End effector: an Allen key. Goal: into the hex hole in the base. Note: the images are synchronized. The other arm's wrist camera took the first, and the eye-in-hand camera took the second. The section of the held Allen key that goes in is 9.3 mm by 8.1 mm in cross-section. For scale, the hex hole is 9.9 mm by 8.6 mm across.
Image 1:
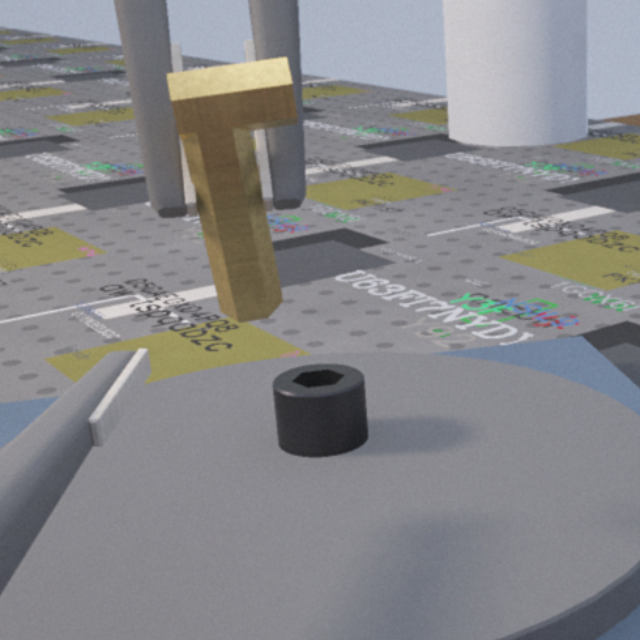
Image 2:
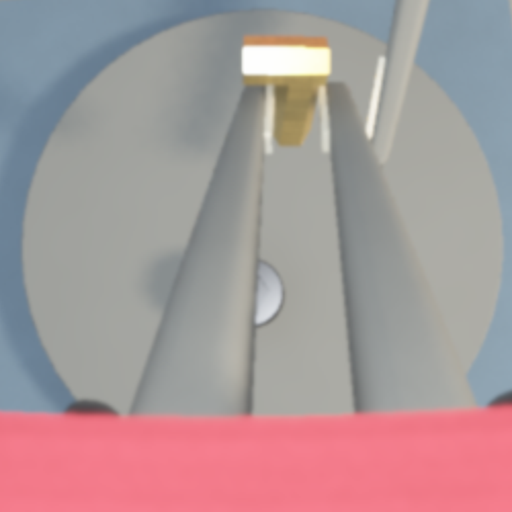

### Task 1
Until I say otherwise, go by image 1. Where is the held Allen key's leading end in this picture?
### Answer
(252, 309)

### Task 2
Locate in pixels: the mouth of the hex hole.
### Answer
(318, 378)

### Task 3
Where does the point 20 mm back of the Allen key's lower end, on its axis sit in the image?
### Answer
(226, 184)

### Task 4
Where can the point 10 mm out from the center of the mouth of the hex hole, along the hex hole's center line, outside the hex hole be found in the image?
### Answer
(313, 326)

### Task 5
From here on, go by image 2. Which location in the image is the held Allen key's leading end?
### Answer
(289, 130)

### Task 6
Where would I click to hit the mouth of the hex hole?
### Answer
(248, 292)

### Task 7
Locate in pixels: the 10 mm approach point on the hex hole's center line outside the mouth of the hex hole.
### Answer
(246, 289)

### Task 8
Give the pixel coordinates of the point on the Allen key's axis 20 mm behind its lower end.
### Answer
(296, 89)

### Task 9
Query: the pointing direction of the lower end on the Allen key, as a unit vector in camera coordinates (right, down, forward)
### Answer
[-0.09, 0.42, 0.90]

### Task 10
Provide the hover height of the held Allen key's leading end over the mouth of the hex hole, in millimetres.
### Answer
24.4

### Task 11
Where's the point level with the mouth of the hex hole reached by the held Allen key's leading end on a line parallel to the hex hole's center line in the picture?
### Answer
(290, 154)

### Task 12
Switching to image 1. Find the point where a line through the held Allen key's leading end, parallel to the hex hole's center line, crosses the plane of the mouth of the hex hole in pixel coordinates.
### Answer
(268, 458)

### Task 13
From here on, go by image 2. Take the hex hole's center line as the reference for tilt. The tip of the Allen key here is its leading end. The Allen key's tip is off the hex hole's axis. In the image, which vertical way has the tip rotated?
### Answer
Down

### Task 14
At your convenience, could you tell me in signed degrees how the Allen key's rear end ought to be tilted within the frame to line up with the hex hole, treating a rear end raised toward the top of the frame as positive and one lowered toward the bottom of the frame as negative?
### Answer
-11°

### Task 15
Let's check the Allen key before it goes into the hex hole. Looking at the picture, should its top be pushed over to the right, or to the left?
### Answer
Left

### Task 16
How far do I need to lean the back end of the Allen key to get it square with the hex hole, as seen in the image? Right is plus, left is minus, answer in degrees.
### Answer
-5°

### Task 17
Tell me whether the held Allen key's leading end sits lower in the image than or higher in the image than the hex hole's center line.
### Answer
Higher

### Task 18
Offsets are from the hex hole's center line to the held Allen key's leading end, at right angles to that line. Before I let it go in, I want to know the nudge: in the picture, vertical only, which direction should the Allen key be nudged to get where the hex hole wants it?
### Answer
Down

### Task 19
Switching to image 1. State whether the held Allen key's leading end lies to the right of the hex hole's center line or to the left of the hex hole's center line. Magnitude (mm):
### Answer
9.5 mm left

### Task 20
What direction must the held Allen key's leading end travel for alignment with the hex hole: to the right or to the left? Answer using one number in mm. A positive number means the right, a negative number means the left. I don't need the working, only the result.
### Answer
9.5
